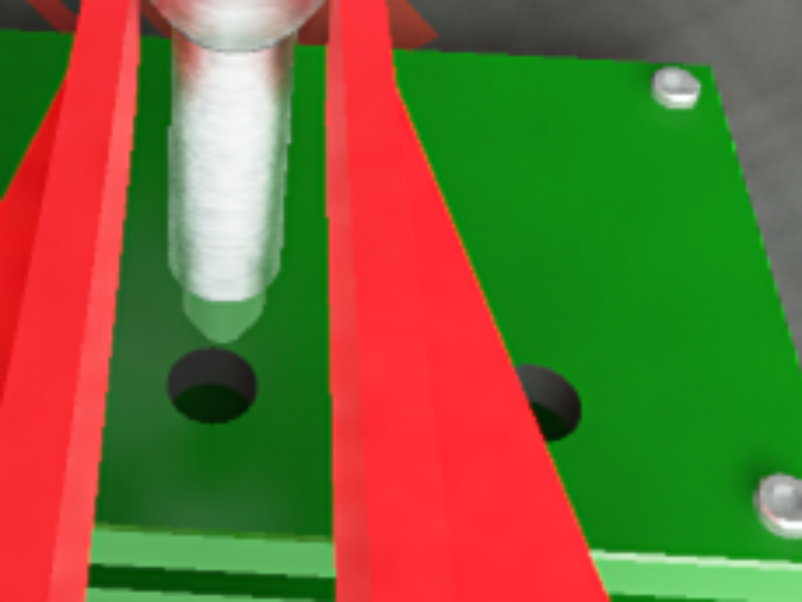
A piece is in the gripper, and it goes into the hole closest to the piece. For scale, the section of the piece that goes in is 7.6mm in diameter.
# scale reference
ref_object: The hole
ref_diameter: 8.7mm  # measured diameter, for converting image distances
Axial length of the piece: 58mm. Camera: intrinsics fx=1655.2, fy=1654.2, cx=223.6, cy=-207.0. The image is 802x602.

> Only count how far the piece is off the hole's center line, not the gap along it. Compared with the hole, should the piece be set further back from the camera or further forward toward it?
Further forward
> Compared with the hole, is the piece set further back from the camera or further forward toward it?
Further back
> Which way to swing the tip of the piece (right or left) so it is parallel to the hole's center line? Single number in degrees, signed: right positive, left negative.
0
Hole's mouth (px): (212, 384)
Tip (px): (221, 324)
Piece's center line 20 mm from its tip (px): (227, 173)
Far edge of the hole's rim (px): (213, 347)
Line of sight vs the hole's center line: 37 degrees
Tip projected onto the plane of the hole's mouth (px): (220, 367)
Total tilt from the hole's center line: 0 degrees
